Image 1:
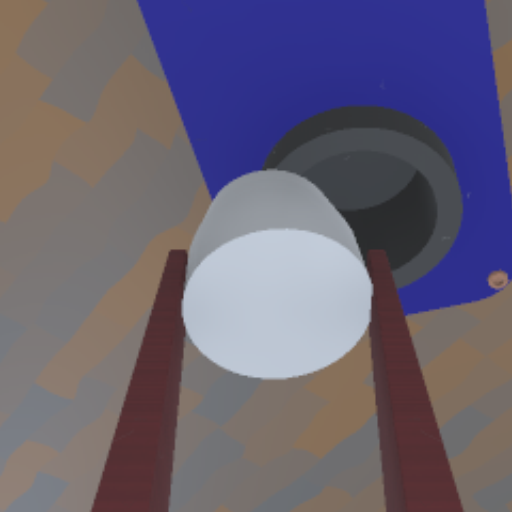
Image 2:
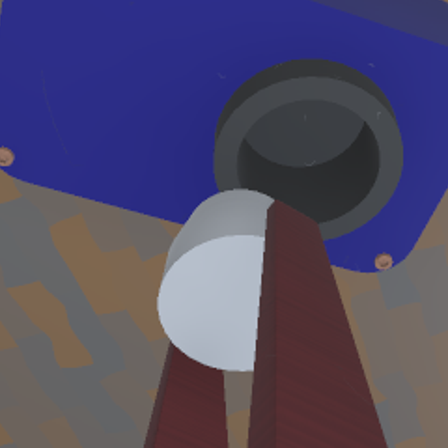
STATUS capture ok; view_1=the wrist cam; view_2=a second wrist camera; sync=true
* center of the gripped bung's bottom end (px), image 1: (269,223)
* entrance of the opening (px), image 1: (359,217)
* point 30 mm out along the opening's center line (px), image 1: (370,315)
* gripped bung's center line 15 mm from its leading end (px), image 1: (274,271)
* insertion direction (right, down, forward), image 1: [0.00, -0.64, 0.77]
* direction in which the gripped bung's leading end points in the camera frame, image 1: [-0.07, -0.62, 0.78]
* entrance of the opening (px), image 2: (308,165)
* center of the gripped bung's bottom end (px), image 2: (239,237)
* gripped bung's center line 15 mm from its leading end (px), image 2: (240,276)
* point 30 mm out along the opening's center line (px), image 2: (317,247)
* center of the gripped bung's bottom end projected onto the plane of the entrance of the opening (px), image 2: (239,211)
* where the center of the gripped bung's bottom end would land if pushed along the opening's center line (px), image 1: (269,193)
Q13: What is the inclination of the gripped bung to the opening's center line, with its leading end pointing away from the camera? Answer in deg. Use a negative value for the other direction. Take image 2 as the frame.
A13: +4
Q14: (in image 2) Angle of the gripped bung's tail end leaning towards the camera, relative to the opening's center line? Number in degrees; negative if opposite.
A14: +4
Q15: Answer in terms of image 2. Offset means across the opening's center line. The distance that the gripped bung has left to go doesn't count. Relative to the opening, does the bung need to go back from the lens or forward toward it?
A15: Forward toward the lens, 11 mm.
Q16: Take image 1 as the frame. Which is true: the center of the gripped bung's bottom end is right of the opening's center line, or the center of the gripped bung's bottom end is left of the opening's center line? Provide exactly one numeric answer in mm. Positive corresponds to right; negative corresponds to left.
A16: -18
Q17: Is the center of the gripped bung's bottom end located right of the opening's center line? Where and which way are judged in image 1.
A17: no
